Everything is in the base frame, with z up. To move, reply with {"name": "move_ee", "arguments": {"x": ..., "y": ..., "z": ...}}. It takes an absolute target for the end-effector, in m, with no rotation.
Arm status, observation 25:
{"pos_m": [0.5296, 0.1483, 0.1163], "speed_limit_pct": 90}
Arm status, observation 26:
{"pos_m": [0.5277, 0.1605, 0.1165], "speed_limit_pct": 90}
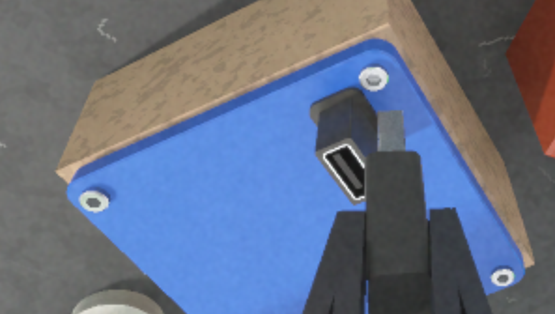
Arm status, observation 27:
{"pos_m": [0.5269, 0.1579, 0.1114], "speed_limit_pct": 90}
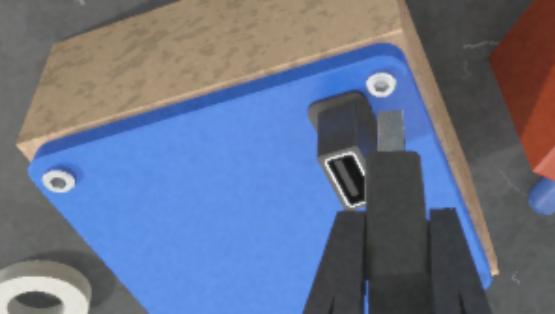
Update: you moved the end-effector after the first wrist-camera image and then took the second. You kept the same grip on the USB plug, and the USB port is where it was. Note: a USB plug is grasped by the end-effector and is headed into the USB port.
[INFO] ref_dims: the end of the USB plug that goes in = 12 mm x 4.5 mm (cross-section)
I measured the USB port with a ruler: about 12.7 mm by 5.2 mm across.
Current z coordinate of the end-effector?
0.1114
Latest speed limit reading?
90%
